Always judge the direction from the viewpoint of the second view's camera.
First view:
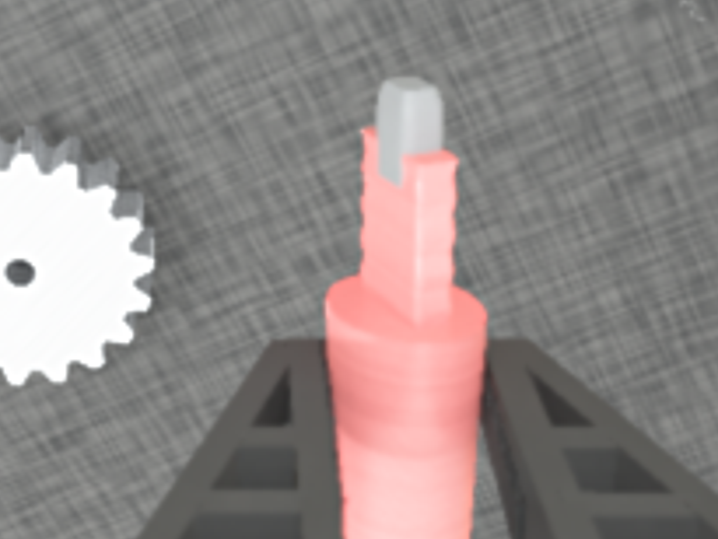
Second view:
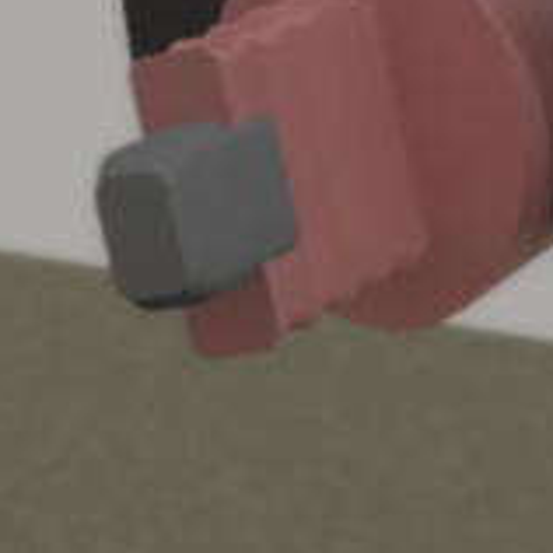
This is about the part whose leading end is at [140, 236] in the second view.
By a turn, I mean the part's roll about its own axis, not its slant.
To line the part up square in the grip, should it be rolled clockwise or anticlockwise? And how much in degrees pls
clockwise, 21 degrees
